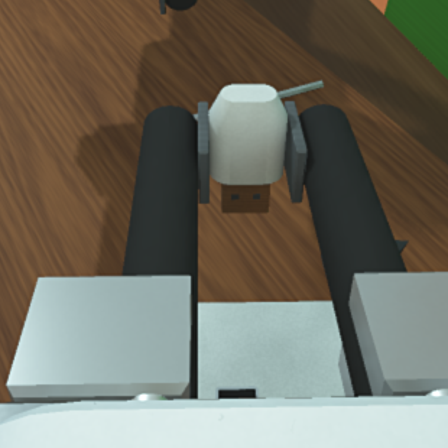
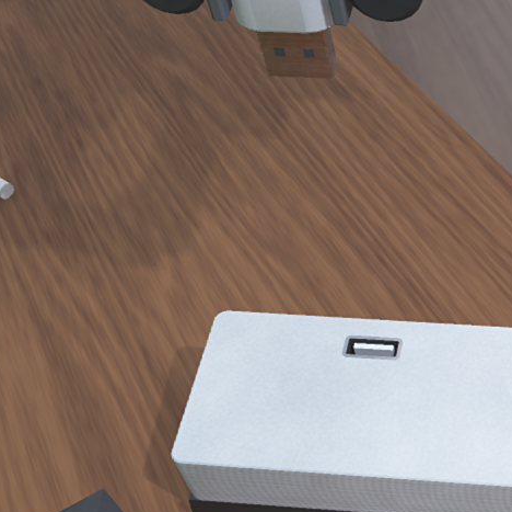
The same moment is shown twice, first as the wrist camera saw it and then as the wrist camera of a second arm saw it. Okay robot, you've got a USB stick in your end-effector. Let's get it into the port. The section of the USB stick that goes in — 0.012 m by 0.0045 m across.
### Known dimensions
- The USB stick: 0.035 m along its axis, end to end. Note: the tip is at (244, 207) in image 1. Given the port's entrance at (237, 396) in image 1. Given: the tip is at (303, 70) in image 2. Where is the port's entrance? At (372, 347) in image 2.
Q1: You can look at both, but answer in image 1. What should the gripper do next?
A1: It's lined up and straight, so guide it straight in.
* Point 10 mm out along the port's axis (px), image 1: (238, 378)
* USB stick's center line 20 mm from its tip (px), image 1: (246, 145)
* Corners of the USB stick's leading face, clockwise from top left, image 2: (273, 60), (338, 63), (333, 79), (268, 77)
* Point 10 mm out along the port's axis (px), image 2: (366, 321)
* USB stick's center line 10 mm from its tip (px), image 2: (291, 23)
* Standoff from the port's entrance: 83.1 mm
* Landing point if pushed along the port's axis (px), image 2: (372, 347)
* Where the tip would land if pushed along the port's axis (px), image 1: (237, 396)
